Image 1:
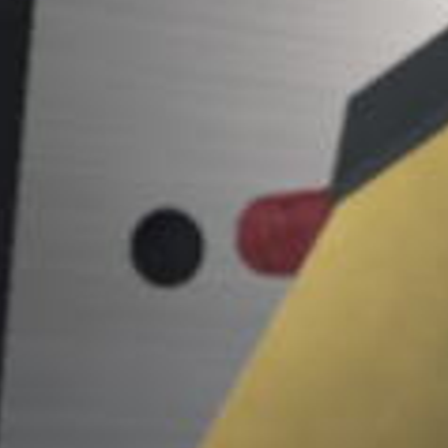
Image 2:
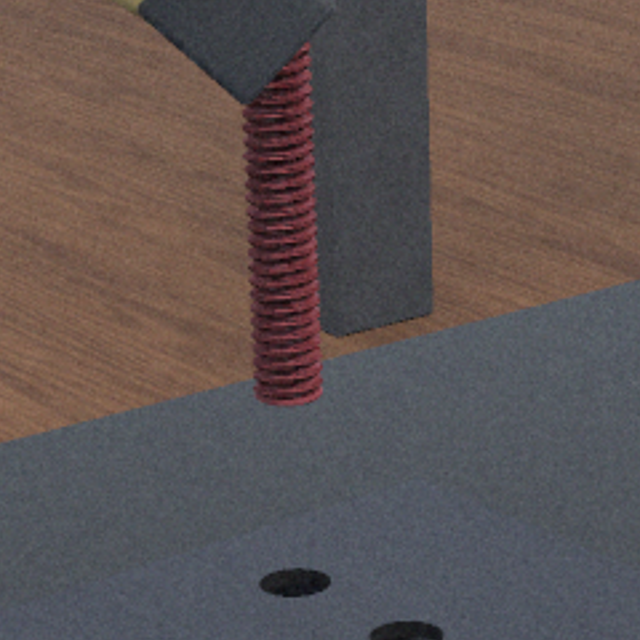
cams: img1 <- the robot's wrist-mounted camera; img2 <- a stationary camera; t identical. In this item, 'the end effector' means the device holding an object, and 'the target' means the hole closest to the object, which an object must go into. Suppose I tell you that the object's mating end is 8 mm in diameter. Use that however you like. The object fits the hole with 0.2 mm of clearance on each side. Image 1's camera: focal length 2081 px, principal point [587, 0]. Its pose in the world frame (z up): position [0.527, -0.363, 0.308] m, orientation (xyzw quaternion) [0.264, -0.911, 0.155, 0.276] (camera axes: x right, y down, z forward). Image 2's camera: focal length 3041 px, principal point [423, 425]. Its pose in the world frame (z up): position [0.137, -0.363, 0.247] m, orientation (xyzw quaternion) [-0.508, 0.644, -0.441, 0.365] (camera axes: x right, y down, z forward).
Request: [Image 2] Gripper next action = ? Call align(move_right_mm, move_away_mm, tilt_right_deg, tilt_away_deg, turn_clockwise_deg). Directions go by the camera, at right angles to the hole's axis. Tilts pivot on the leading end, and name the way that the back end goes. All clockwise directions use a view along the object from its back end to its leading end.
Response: align(-0.1, -0.1, 0, 0, 0)
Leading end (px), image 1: [270, 236]
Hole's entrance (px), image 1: [167, 247]
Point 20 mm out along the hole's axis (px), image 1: [257, 239]
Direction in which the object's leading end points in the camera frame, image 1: [-0.58, 0.14, 0.80]
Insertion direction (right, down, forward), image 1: [-0.58, 0.14, 0.80]
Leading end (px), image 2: [288, 395]
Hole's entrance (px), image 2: [295, 582]
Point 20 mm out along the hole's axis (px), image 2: [288, 418]
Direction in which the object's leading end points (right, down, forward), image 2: [0.02, 0.94, 0.35]
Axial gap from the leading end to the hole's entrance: 22.7 mm
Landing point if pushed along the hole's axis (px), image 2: [295, 582]
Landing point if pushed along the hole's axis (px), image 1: [167, 246]
